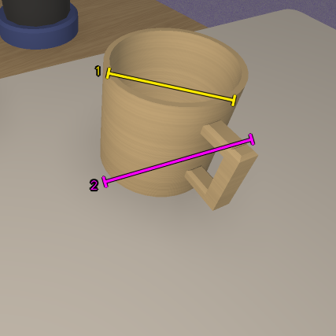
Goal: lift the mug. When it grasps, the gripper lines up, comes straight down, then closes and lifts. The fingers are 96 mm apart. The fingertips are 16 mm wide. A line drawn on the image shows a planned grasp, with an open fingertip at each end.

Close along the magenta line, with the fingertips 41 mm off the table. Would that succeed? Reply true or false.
true
